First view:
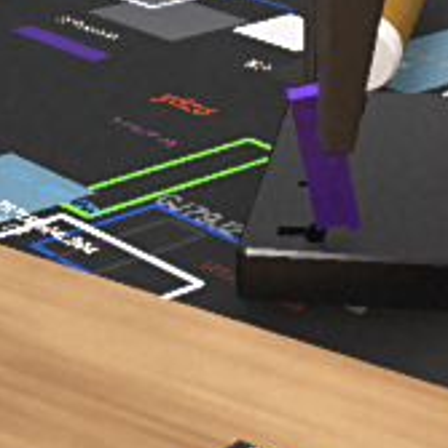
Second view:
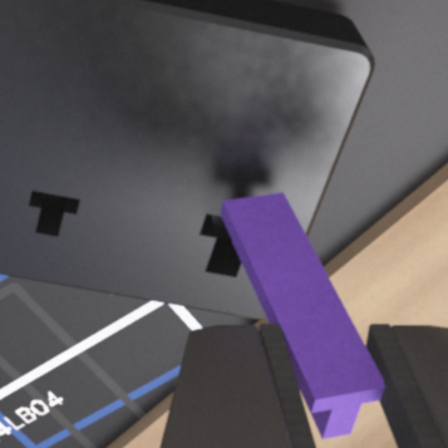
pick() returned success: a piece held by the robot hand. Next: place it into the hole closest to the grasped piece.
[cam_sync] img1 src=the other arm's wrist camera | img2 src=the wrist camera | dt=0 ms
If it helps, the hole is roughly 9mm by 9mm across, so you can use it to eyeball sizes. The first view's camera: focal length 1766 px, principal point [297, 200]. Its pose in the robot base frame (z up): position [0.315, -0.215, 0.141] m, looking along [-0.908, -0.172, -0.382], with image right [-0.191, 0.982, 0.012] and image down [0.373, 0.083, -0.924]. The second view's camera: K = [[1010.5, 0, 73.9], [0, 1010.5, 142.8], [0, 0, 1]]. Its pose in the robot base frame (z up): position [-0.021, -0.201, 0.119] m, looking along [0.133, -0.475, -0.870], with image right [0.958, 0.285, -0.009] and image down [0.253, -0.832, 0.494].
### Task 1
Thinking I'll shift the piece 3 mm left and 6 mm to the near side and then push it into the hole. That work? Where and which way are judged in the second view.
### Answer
No. That move goes the wrong way. Tilt the piece's back end 9.3° left and 15.0° to the near side, pivoting on its leading end. Roll it 12.0° clockwise, as seen from its back end. Shift the piece 3 mm left and 6 mm to the far side. Then slide it straight in.
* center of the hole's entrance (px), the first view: [301, 231]
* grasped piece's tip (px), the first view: [336, 220]
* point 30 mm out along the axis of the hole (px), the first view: [303, 79]
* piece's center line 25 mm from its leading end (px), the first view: [314, 110]
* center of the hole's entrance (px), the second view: [230, 247]
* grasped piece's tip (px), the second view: [248, 219]
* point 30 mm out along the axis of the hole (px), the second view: [265, 413]
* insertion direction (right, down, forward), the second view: [0.01, -0.49, 0.87]
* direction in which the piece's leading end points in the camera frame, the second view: [-0.21, -0.65, 0.73]
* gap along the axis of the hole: 3 mm
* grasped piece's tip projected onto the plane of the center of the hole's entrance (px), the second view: [245, 207]
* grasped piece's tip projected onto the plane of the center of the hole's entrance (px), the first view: [336, 234]
